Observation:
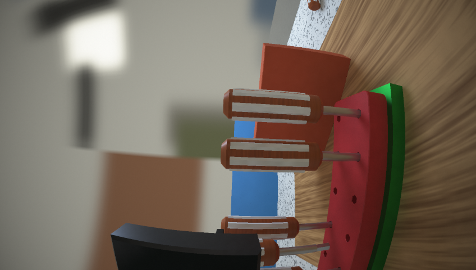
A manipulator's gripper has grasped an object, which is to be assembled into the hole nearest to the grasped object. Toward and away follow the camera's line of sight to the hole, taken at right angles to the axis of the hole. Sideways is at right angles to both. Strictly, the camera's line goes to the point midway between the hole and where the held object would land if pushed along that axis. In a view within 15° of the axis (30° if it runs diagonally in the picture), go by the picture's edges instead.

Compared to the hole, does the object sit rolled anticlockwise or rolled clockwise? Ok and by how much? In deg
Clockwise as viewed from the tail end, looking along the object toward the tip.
Unclear from this view: probably between 14 degrees clockwise and 44 degrees anticlockwise. A closer look or another angle would help.
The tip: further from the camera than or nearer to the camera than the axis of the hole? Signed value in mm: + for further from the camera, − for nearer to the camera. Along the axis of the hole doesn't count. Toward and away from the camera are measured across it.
0
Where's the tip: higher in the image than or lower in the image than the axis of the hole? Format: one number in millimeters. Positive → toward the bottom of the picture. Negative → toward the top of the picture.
4
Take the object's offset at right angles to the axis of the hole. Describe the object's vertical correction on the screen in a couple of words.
Move it up
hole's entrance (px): (347, 238)
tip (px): (328, 246)
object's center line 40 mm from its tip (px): (271, 252)
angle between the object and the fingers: 87 degrees
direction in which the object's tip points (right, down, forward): [1.00, 0.05, 0.07]
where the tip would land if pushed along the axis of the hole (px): (348, 242)
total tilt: 3 degrees
